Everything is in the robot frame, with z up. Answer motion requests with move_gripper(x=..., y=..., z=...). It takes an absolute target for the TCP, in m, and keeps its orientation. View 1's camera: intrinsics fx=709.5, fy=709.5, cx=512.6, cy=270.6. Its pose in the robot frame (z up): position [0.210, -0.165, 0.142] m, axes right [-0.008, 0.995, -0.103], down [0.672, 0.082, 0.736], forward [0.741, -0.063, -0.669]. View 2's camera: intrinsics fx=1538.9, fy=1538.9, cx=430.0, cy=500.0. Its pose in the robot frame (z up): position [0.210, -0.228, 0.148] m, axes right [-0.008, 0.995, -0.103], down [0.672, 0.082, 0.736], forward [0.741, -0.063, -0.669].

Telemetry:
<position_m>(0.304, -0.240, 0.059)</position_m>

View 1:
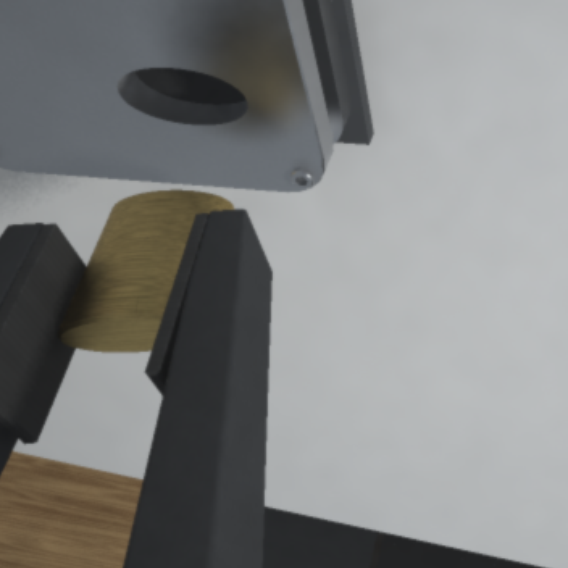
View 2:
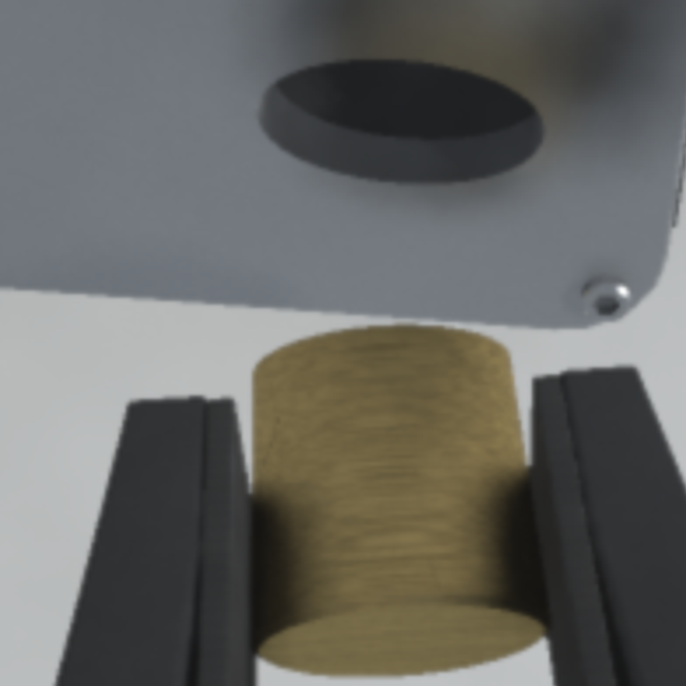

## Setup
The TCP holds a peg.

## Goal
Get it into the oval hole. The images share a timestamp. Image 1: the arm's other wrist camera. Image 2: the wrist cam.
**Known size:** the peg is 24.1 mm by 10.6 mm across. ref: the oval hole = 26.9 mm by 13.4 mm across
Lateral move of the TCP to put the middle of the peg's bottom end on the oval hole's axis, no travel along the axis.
move_gripper(x=0.289, y=-0.240, z=0.059)
